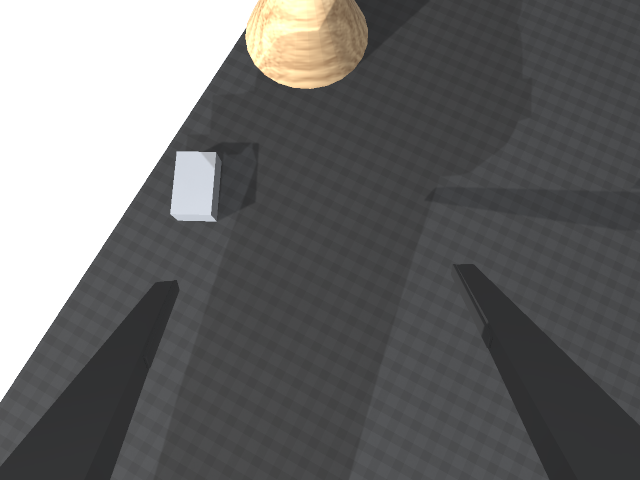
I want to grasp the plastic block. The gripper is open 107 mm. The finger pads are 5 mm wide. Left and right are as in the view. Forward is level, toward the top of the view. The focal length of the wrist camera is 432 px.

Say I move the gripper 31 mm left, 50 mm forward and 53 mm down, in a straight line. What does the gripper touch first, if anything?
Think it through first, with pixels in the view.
Path of the gripper's tip: (315, 276) to (258, 198)
Height above the table: 72 mm to 20 mm
Nothing is in the way.
Answer: Nothing

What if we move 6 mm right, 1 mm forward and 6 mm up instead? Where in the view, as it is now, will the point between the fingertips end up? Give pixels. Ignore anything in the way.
(330, 272)

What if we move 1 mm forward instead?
(315, 274)

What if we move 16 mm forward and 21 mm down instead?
(316, 247)

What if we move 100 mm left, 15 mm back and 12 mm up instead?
(34, 313)
